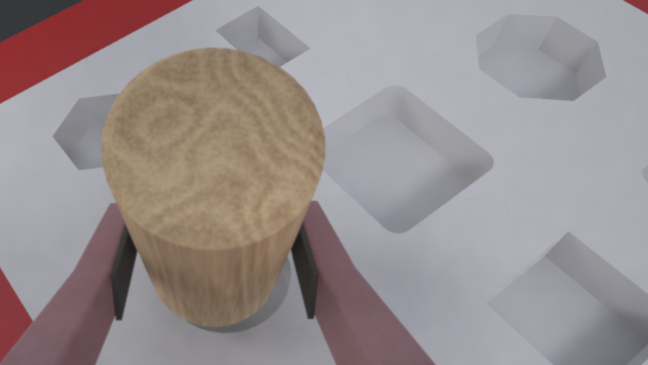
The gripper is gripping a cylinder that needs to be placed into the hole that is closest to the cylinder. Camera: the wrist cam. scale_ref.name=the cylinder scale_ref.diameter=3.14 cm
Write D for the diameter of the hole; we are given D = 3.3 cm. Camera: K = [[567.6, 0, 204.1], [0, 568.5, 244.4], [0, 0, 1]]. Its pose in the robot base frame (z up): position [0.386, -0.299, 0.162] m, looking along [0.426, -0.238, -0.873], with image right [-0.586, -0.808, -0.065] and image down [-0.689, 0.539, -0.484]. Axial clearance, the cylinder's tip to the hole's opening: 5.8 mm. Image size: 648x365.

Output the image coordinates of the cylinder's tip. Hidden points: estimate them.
(214, 264)

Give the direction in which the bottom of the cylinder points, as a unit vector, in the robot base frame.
[0.19, -0.08, -0.98]

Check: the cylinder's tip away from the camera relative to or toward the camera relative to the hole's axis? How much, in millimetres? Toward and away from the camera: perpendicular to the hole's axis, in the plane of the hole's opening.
0.6 mm toward

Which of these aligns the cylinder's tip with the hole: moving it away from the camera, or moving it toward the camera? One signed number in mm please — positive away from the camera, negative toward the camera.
0.6

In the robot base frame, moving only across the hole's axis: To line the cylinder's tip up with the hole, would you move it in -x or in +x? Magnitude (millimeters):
0.9 mm -x

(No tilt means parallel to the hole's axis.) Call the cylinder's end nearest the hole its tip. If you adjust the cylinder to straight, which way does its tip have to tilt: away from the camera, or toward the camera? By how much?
Toward the camera, 11 degrees

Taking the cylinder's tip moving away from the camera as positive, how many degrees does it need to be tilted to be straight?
-11°

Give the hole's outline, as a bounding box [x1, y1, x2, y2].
[161, 216, 290, 332]

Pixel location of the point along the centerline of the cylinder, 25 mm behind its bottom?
(213, 230)

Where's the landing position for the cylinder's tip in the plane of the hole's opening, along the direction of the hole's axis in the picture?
(215, 274)

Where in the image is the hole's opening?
(225, 271)

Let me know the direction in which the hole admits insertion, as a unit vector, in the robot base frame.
[0.00, 0.00, -1.00]

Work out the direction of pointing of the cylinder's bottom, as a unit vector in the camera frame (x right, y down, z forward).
[0.02, 0.30, 0.95]

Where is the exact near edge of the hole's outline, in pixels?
(231, 332)

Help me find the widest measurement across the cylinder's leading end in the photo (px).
112

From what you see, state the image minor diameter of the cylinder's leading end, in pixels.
107

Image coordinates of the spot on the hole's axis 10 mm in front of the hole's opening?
(224, 252)

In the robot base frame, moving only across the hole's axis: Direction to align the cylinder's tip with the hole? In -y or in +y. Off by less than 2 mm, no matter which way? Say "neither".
-y
